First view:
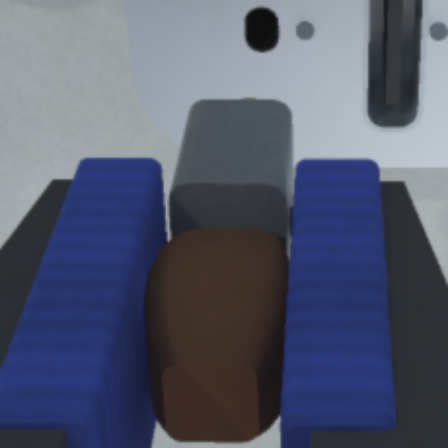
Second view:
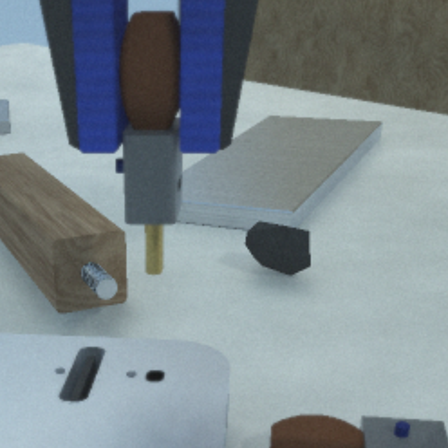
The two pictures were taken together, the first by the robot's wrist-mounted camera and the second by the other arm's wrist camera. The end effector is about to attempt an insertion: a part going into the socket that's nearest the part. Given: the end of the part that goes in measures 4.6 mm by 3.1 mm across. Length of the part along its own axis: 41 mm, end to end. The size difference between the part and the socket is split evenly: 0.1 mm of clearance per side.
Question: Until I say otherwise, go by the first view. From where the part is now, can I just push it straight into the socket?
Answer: Yes. It's lined up and straight, so guide it straight in.
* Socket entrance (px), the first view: x=261, y=29
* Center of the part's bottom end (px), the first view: x=249, y=118
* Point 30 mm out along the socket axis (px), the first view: x=244, y=161
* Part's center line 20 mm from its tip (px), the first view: x=234, y=230
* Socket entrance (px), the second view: x=155, y=376
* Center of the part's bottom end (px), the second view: x=154, y=270
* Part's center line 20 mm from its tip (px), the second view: x=153, y=156
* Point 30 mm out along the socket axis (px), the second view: x=154, y=224
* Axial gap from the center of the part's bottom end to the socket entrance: 0.0216 m
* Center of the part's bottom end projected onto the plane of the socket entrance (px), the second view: x=155, y=376
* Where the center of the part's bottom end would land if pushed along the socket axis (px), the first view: x=261, y=29
